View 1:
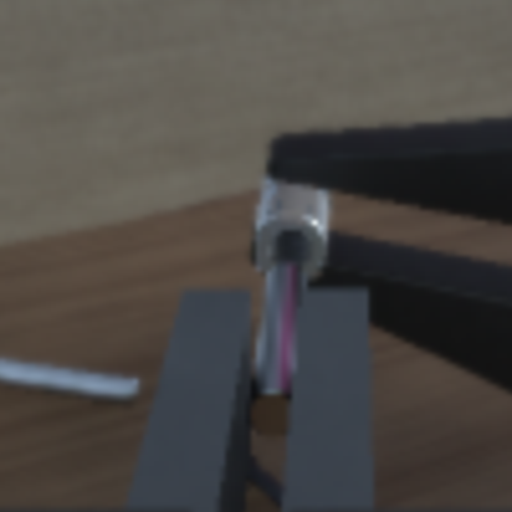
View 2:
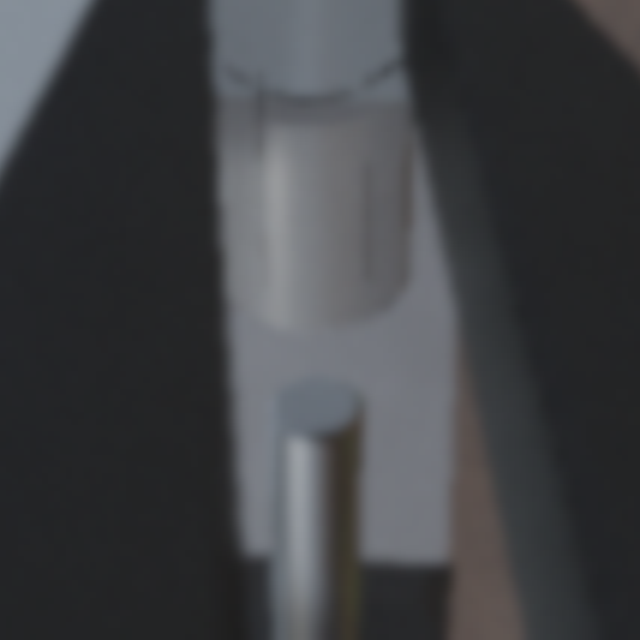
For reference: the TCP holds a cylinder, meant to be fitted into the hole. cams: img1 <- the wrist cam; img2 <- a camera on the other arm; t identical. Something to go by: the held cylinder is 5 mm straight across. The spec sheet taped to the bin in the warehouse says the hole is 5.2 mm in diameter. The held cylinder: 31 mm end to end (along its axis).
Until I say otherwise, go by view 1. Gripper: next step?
It's lined up and straight, so slide it straight in.
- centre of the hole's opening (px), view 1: (290, 250)
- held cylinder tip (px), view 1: (286, 282)
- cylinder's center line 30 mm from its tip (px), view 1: (272, 410)
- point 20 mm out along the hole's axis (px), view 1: (282, 321)
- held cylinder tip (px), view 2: (316, 404)
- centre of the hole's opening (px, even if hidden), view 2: (315, 274)
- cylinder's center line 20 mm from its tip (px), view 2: (317, 628)
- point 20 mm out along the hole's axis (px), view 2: (316, 528)
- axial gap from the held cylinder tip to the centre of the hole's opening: 9.6 mm
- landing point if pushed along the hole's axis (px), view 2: (315, 273)
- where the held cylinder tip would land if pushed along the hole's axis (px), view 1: (289, 250)
